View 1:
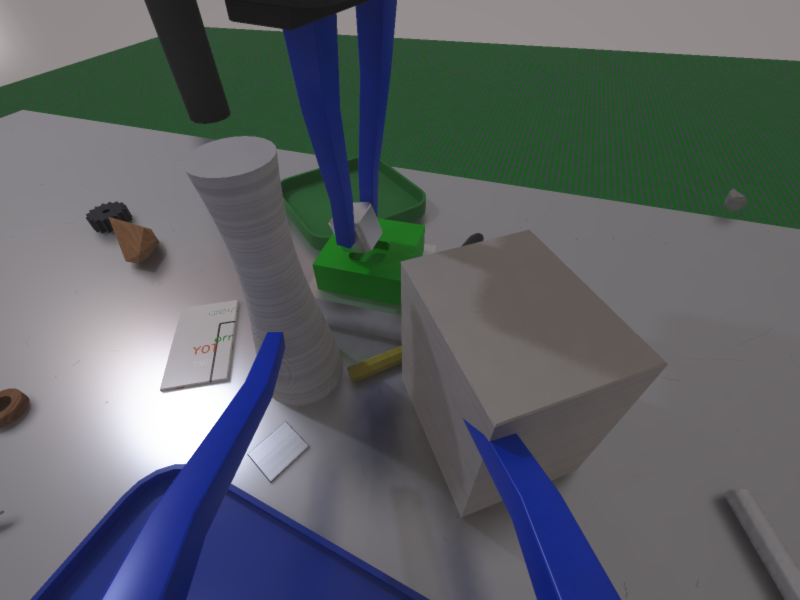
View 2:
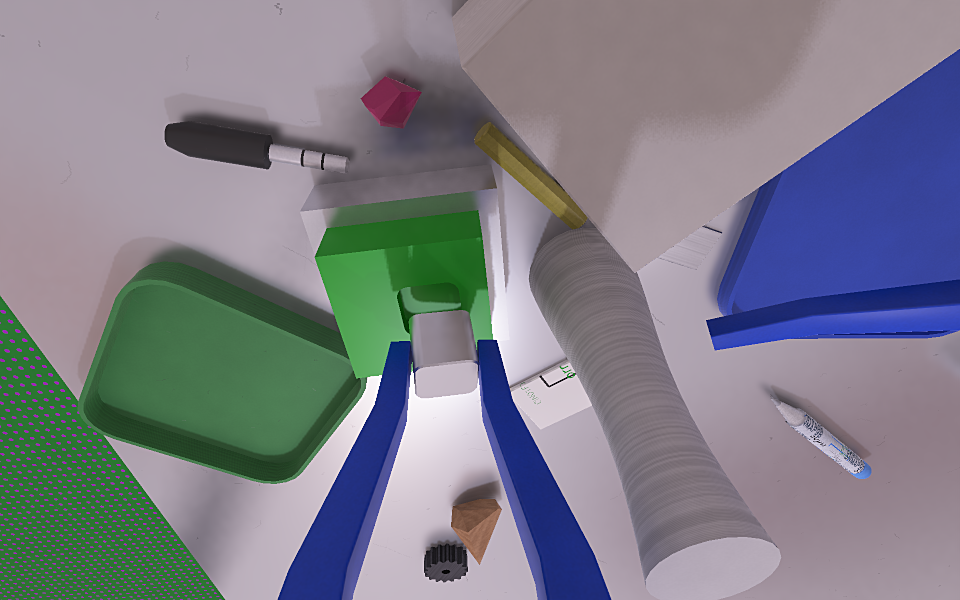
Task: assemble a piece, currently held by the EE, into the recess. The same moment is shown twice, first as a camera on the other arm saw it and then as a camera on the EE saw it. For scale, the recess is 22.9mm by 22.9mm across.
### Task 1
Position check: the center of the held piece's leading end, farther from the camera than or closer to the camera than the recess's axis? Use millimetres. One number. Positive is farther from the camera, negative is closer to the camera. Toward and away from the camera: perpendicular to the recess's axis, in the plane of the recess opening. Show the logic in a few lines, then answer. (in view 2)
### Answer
View 2: leading end at (439, 329), recess at (431, 310)
View 1: leading end at (362, 241), recess at (369, 250)
Let g be the gap along the axis, d the offset away from view 2's camera, and s the offset to the right in view 2
s ≈ 3.3 mm
In view 2 it looks 7.0 mm out along the axis: 0.59 g + 0.8 d - 0.01 s = 7.0
In view 1 it looks -3.7 mm across the axis (right is positive): -0.85 d - 0.52 s = -3.7
Solving: g = 8.8 mm, d = 2.3 mm
=> 2.3

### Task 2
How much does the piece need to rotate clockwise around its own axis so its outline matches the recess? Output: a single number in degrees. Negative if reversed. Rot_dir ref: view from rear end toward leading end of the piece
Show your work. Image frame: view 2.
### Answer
Across its leading end, its midline runs from (411, 332) to (467, 326)
Matched to the recess, that would run from (411, 334) to (467, 324)
So it's rolled about 7° clockwise
=> -7

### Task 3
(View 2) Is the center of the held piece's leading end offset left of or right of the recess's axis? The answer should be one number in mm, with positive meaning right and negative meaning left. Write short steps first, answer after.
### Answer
Leading end at (439, 329), recess at (431, 310)
Gap along the axis ≈ 8.7 mm
Pushed straight in, it lands at (439, 315)
Its miss has a component of 8.7 px right
Scale that way ≈ 2.65 px/mm
Offset = 8.7 / 2.65 = 3.3 mm
=> 3.3

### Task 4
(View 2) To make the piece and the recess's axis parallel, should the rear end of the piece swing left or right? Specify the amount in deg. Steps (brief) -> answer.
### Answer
Leading end at (439, 329)
20 mm back along its center line: (446, 376)
If it were straight, that would be at (439, 366)
The difference has a component of 7.0 px right
At about 2.99 px/mm, that's 7.0 / 2.99 = 2.3 mm
Its rear end leans asin(2.3 / 20) = 7° that way, so its leading end points left
=> 7° left

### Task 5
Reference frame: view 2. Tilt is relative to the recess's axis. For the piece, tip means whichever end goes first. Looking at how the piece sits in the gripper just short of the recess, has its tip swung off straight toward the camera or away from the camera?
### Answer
Its tip has swung 15° toward the camera.

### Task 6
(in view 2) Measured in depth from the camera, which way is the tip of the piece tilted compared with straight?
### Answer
Toward the camera
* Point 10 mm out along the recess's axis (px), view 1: (368, 237)
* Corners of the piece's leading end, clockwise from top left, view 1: (356, 230), (383, 231), (369, 253), (341, 252)
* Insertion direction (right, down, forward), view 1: [0.03, 0.70, 0.72]
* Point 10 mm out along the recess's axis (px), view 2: (430, 326)
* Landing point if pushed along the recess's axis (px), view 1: (363, 252)
